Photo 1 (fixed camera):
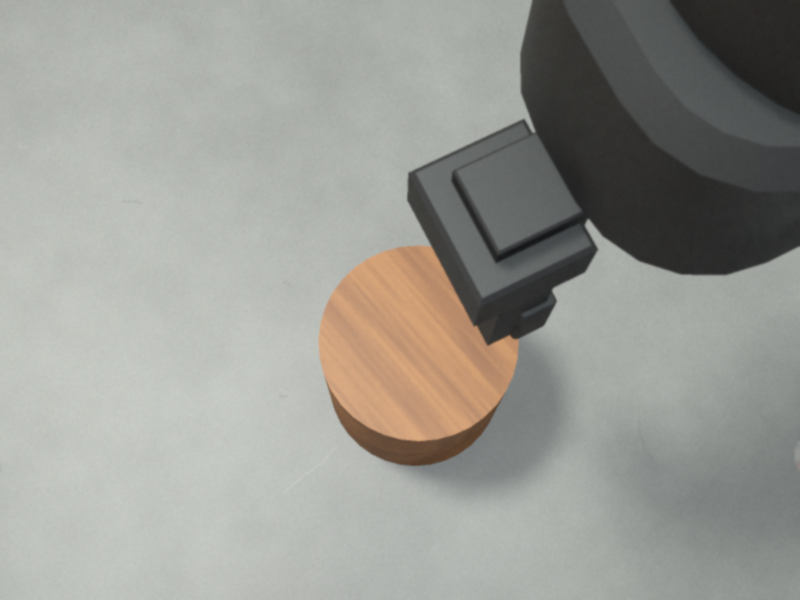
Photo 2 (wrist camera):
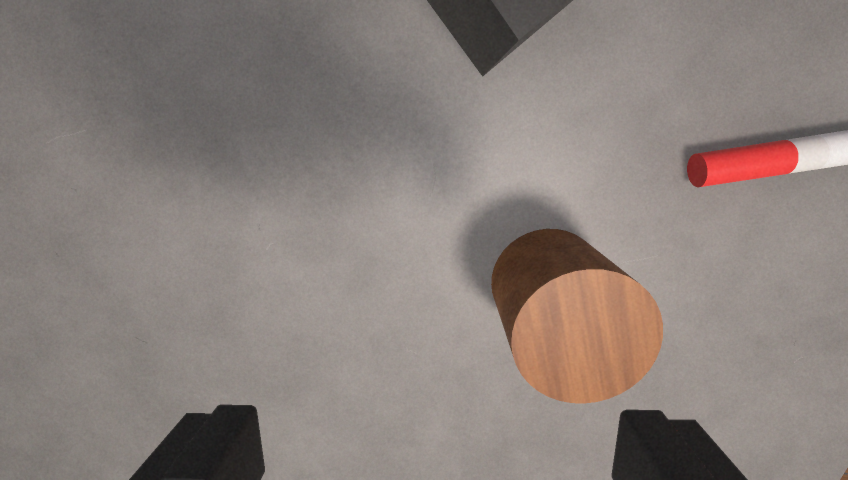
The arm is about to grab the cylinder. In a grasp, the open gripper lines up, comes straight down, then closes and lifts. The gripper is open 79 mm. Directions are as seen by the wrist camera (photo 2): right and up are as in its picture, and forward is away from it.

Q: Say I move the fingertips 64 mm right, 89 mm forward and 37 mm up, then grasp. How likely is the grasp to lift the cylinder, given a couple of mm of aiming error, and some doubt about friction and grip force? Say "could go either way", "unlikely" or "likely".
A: could go either way
